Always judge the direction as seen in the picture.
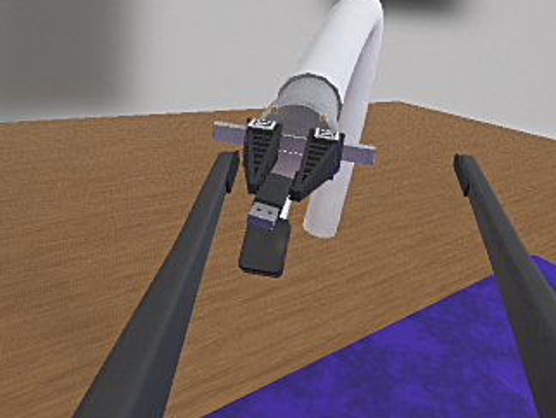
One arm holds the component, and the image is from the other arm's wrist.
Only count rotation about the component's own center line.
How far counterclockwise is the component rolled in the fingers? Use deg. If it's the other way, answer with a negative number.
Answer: -6.7
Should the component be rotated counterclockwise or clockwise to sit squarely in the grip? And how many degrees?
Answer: Counterclockwise, 6.7°
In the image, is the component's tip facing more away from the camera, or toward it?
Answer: Toward
